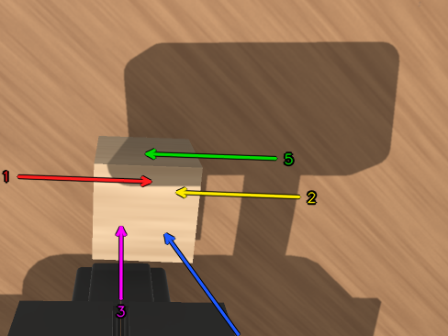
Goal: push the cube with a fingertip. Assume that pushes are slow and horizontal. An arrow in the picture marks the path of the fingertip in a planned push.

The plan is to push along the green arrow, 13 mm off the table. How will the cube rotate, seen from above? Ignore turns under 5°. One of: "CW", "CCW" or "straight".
CCW
